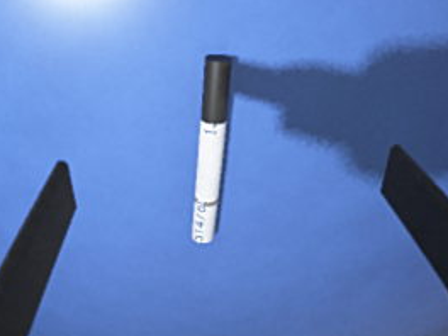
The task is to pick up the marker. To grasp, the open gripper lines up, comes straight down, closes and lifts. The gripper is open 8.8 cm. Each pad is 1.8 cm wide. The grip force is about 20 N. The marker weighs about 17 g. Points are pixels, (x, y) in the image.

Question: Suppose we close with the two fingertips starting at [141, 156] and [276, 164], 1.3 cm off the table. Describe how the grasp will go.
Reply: It slips out of the fingers as they lift.
